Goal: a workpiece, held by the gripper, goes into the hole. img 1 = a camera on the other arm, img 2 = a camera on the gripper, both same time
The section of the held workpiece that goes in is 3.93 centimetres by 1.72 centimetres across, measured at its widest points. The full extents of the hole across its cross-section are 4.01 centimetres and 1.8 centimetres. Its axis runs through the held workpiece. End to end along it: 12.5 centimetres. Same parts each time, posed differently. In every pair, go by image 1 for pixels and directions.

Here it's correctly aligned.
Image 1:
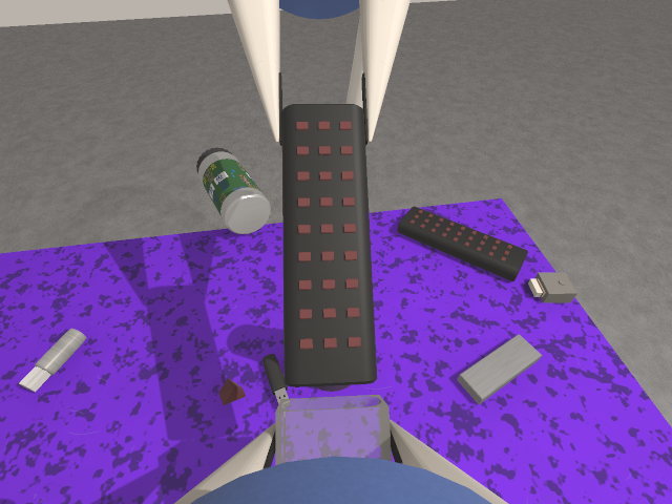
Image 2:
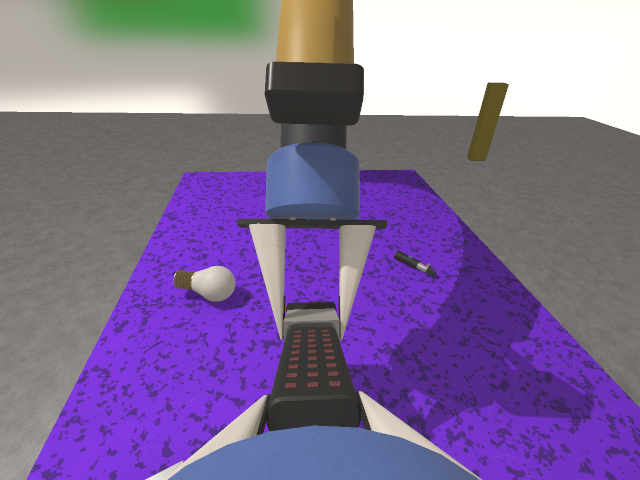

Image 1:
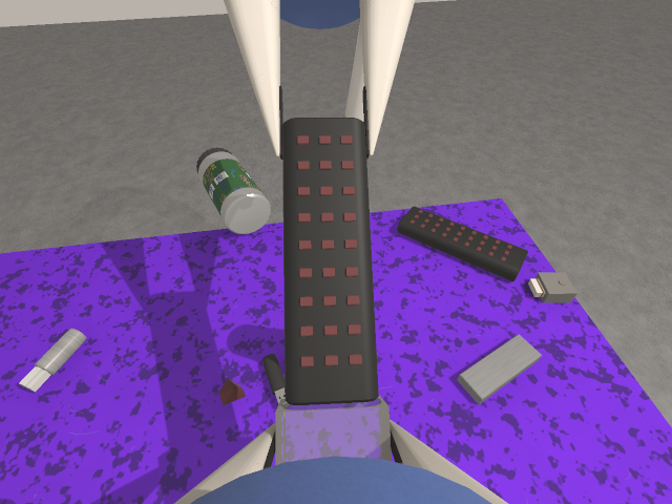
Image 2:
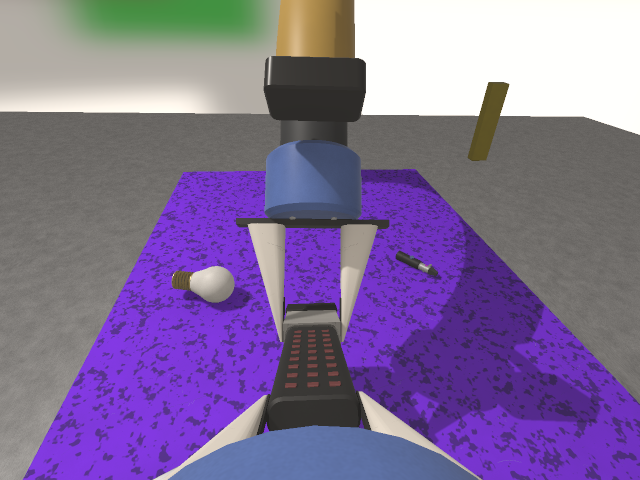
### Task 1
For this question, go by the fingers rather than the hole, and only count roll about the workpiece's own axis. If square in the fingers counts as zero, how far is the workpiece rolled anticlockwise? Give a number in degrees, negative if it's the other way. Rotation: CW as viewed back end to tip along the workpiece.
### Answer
0
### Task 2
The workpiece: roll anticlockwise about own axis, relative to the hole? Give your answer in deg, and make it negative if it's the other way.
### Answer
0
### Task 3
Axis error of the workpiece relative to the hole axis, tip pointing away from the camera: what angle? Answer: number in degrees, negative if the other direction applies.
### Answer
0
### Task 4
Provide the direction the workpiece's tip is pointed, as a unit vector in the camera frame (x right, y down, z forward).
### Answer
[0.03, 0.98, -0.17]
